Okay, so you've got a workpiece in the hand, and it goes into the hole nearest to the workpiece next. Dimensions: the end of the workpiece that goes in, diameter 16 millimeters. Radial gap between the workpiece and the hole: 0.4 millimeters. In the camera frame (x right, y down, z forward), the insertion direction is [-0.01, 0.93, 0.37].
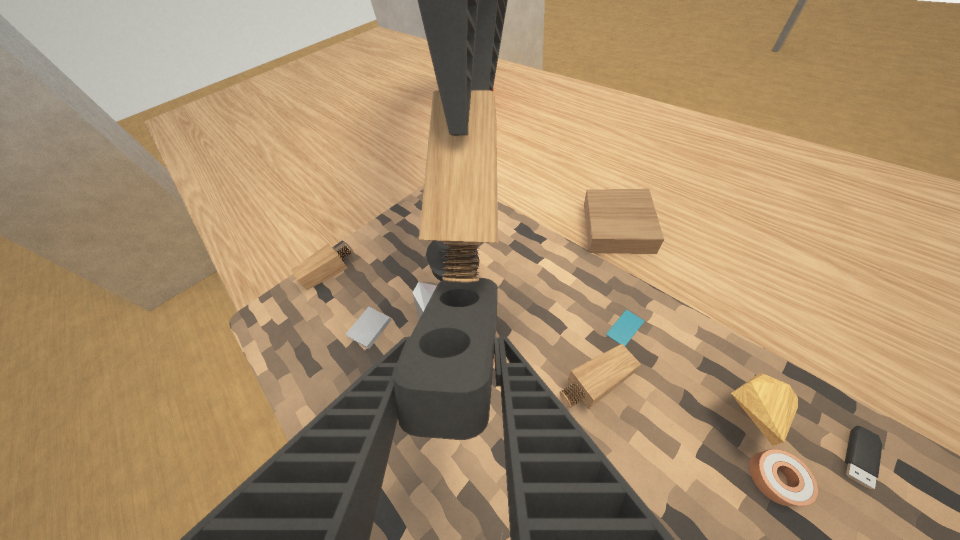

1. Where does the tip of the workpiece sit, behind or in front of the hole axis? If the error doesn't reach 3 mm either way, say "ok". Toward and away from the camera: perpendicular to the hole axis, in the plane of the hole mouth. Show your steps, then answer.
Tip at (460, 280), hole at (459, 297)
Gap along the axis ≈ 7.2 mm
Pushed straight in, it lands at (461, 295)
Its miss has a component of 1.9 px away from the viewer
Scale that way ≈ 1.06 px/mm
Offset = 1.9 / 1.06 = 1.8 mm
Answer: ok
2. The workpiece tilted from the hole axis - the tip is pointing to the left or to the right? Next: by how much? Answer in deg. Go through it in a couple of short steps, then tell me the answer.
Tip at (460, 280)
50 mm back along its center line: (465, 158)
If it were straight, that would be at (458, 152)
The difference has a component of 6.8 px to the right
At about 2.61 px/mm, that's 6.8 / 2.61 = 2.6 mm
Its rear end leans asin(2.6 / 50) = 3° that way, so its tip points to the left
Answer: 3 deg left
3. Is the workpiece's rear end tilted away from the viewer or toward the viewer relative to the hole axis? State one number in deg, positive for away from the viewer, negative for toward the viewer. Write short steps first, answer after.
If it were straight, the workpiece would be seen about 66° from end-on
It's seen about 83° from end-on
Its rear end leans 83 - 66 = 17° away from the viewer, so its tip points toward the viewer
Answer: 17
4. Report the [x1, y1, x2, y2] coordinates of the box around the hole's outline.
[439, 289, 479, 307]
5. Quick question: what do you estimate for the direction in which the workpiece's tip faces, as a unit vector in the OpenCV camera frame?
[-0.04, 1.00, 0.08]
